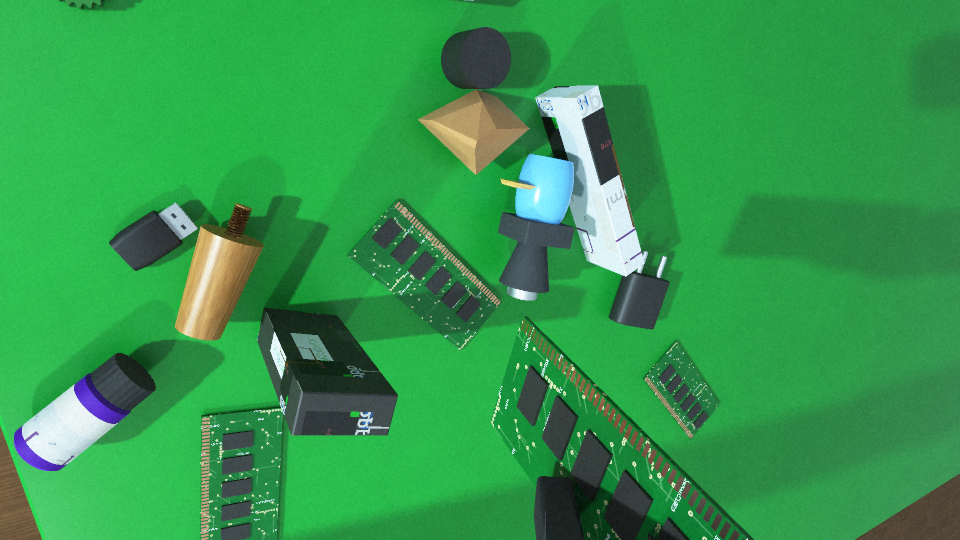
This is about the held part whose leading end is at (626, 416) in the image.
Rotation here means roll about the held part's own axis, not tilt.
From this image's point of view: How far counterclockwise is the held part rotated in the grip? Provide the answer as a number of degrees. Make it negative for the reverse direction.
27
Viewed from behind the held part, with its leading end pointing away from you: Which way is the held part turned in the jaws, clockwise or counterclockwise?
clockwise
